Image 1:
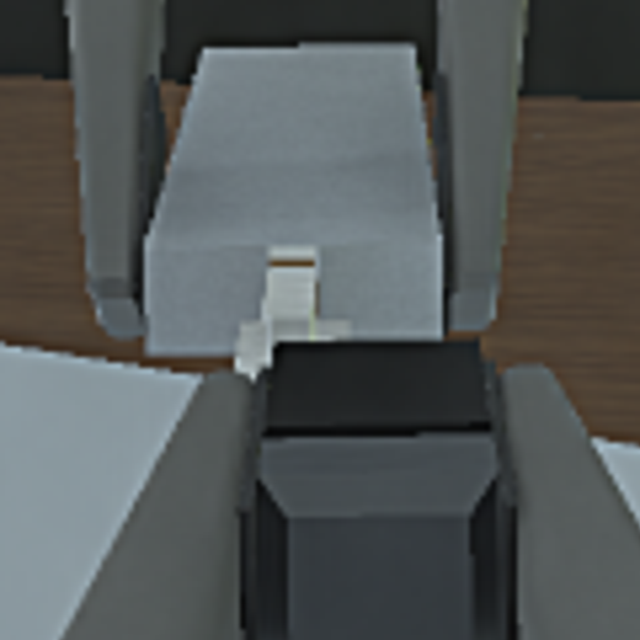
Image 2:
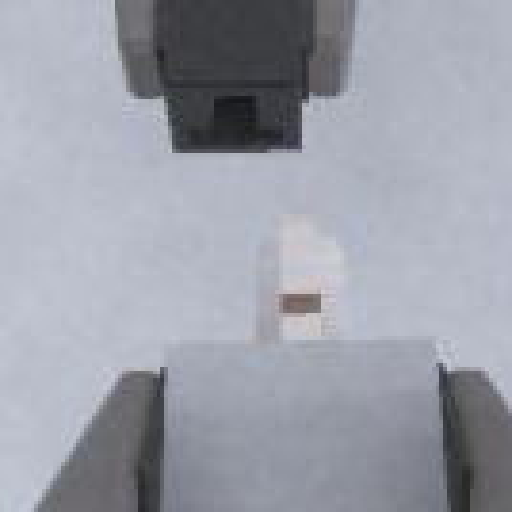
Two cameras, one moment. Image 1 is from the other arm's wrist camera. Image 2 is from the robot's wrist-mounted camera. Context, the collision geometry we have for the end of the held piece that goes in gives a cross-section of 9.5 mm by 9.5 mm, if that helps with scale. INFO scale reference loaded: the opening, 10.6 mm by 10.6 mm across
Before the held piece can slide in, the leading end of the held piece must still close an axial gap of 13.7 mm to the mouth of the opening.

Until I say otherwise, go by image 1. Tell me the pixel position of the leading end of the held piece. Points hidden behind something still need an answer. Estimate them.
(289, 362)
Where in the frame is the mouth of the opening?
(377, 433)
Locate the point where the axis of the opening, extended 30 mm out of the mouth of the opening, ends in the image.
(376, 288)
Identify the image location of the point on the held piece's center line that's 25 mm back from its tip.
(297, 255)
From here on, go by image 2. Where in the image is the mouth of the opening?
(235, 121)
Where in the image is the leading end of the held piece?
(299, 232)
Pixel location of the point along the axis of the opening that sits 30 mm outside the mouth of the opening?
(229, 382)
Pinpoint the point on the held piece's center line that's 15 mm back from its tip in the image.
(301, 368)
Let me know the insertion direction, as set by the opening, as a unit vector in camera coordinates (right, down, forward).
[-0.01, -0.83, 0.56]
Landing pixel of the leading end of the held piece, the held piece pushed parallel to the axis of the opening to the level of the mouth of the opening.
(298, 120)
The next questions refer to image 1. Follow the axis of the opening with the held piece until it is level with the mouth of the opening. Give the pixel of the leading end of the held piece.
(282, 435)
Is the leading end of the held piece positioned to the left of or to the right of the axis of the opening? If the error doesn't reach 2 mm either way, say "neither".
left
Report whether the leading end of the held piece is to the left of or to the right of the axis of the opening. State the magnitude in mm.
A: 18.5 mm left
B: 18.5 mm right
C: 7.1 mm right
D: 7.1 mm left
D
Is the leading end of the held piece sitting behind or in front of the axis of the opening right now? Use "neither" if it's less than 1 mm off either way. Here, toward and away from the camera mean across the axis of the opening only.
neither
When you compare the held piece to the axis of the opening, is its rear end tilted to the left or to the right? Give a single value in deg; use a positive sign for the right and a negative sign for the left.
-1
